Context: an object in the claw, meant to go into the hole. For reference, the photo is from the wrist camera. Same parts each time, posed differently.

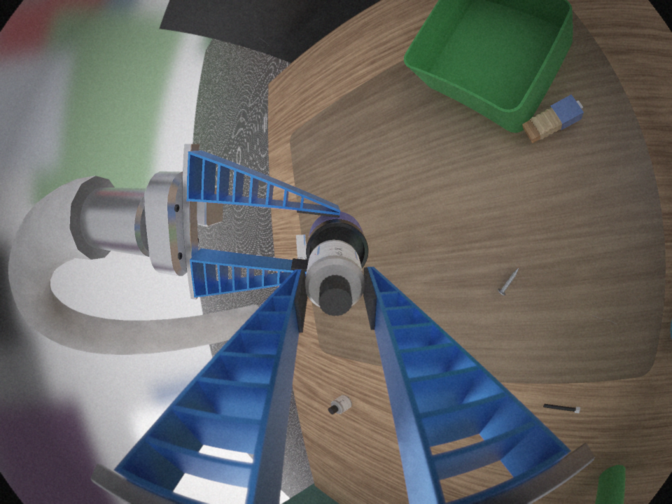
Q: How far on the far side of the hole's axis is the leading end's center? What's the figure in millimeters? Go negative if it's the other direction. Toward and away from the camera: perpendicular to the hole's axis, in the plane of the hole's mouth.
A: -0.1
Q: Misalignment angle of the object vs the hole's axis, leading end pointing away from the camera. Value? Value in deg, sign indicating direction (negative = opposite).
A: 0
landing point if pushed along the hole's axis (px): (333, 253)

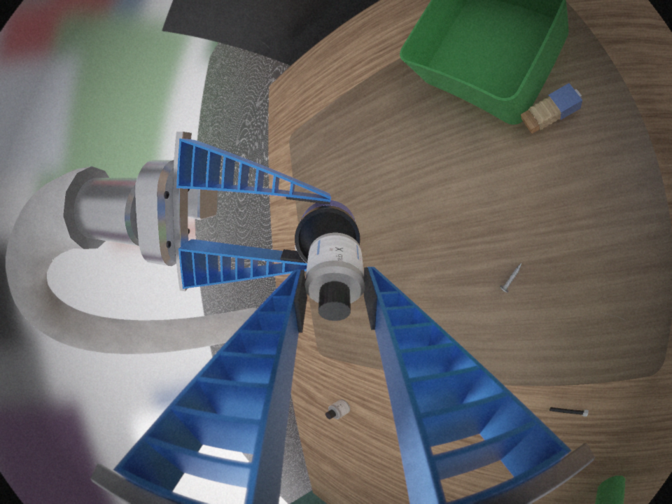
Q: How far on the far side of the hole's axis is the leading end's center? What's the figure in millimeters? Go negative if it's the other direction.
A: 2.7
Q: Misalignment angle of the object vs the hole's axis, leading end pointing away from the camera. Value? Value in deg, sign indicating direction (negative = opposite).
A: -20
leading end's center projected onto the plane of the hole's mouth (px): (335, 245)

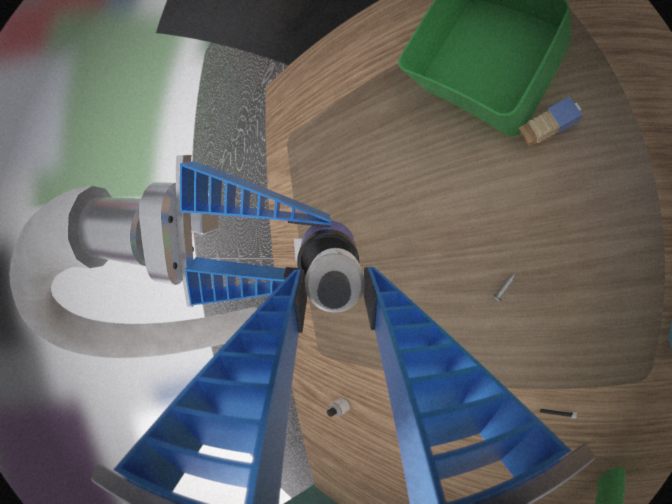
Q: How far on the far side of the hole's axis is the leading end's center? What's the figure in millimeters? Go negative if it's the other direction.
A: -0.2
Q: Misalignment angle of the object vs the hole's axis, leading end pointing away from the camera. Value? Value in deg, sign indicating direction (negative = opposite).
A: 15
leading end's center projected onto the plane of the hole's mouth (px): (335, 262)

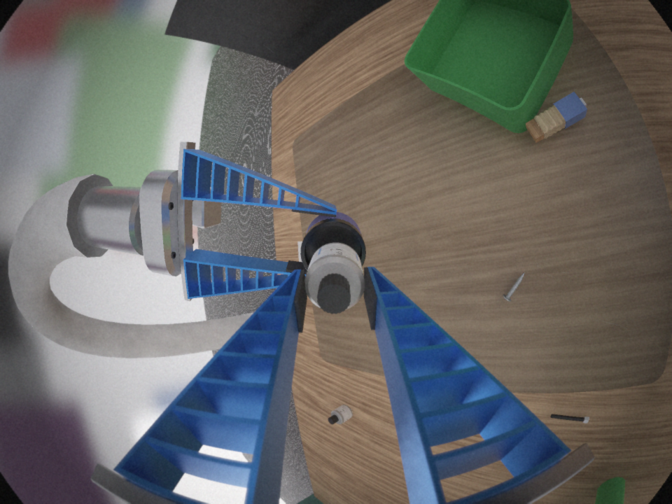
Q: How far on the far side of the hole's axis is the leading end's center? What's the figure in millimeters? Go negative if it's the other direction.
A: 4.6
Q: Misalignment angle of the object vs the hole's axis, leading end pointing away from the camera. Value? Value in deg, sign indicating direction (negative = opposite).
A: 3
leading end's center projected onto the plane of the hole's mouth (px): (335, 261)
